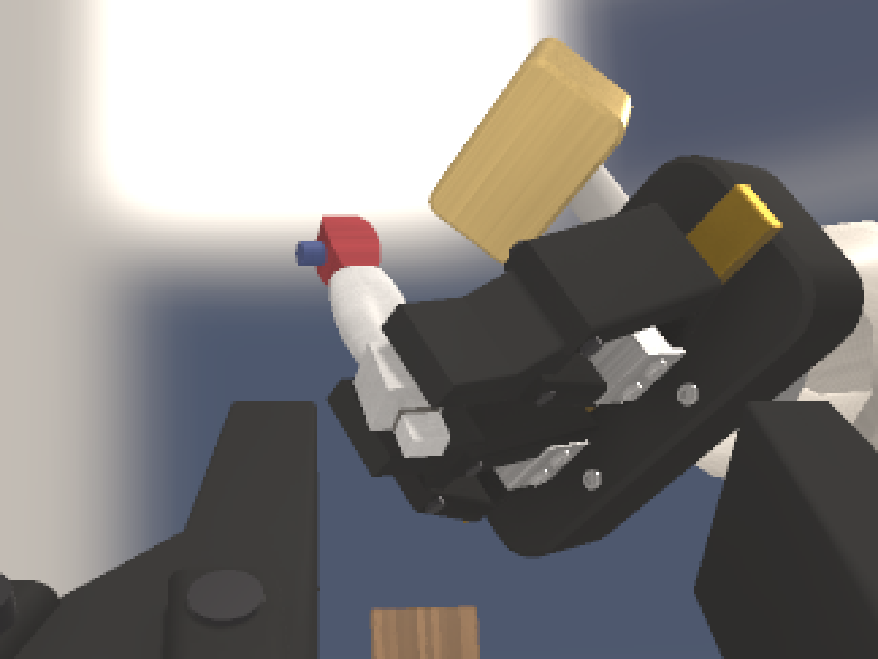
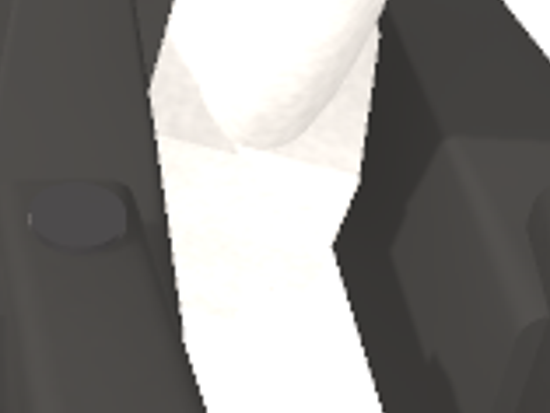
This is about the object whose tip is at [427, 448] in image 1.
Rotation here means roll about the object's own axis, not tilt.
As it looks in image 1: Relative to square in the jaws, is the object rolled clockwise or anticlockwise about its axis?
Anticlockwise

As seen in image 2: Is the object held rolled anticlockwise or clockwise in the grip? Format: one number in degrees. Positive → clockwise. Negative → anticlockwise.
16

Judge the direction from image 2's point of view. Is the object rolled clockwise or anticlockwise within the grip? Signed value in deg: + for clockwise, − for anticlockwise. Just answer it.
16

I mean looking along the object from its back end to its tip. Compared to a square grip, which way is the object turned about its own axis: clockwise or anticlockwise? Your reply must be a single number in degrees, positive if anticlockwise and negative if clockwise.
-16
